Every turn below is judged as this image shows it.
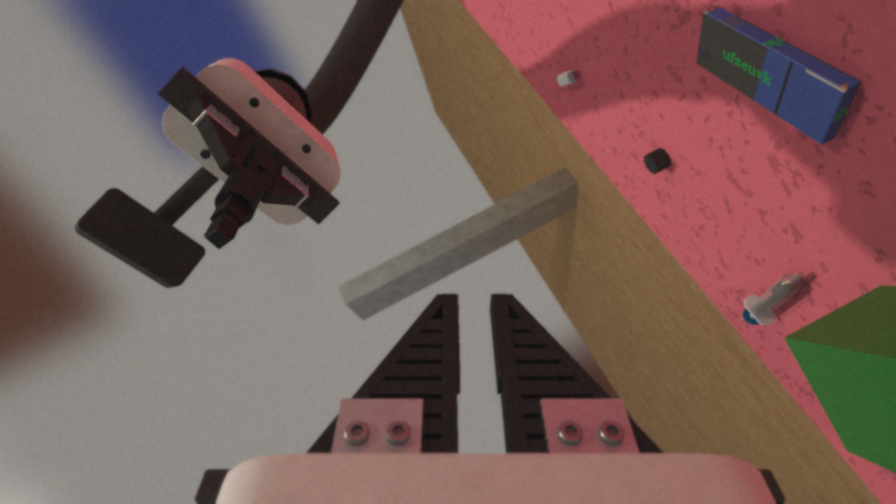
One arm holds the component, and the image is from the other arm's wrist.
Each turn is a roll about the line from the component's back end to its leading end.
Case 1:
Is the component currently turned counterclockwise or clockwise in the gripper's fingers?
Clockwise
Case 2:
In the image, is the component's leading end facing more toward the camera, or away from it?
Toward
